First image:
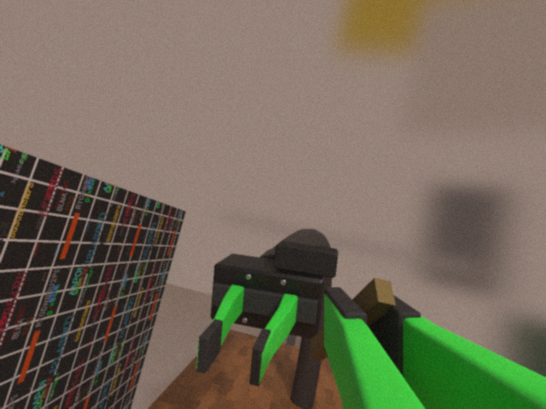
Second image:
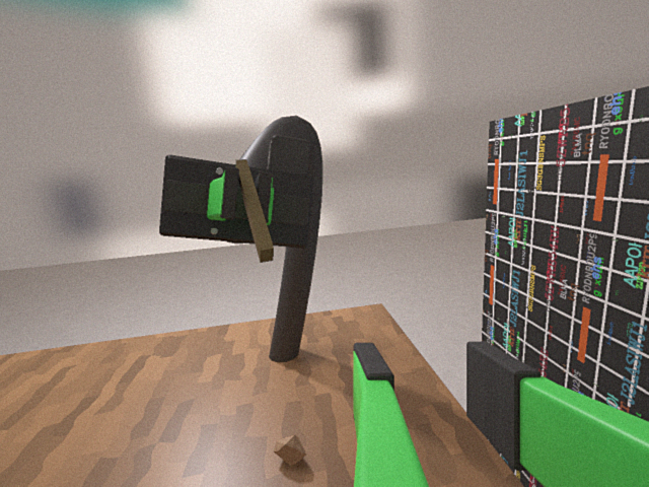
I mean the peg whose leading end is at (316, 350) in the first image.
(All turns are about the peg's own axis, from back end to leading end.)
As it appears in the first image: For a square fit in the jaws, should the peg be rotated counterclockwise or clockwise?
Counterclockwise
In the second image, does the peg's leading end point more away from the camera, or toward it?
Toward
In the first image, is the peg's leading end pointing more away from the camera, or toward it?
Away
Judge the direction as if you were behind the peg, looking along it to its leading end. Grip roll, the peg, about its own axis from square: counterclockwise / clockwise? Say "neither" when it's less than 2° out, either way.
Clockwise
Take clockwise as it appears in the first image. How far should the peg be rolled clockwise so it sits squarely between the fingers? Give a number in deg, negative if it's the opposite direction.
-8
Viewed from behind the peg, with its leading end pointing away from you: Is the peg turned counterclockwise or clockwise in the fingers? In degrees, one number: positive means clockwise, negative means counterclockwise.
8
